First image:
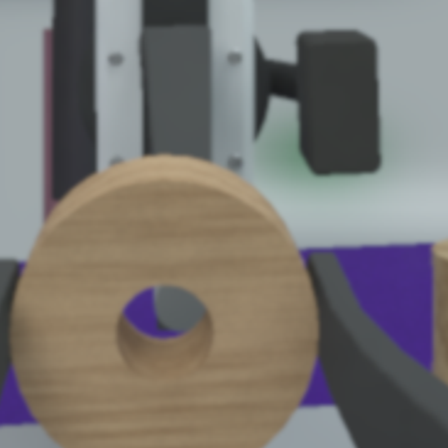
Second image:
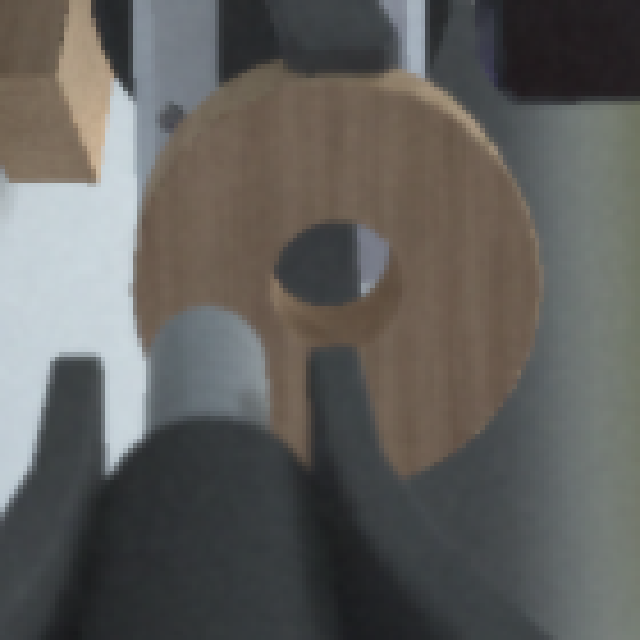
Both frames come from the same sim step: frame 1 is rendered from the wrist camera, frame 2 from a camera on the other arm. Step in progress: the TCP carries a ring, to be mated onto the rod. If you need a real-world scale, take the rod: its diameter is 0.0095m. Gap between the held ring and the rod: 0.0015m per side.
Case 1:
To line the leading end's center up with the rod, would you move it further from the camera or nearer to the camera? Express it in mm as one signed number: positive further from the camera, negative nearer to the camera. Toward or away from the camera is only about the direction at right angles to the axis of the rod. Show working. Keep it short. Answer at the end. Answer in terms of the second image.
The second image: leading end at (337, 286), rod at (205, 365)
The first image: leading end at (164, 294), rod at (182, 303)
Let g be the gap along the axis, d the offset away from the second image's camera, and s the offset to the right in the second image
s ≈ 12.4 mm
In the second image it looks 6.7 mm out along the axis: 0.39 g - 0.92 d + 0.1 s = 6.7
In the first image it looks -2.5 mm across the axis (right is positive): -0.99 d + 0.16 s = -2.5
Solving: g = 24.7 mm, d = 4.5 mm
Answer: -4.5
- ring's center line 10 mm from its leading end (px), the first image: (164, 329)
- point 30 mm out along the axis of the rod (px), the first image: (188, 406)
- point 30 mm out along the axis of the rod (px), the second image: (202, 239)
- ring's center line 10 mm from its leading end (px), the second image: (328, 249)
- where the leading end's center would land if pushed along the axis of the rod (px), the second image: (364, 398)
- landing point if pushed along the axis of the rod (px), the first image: (163, 229)
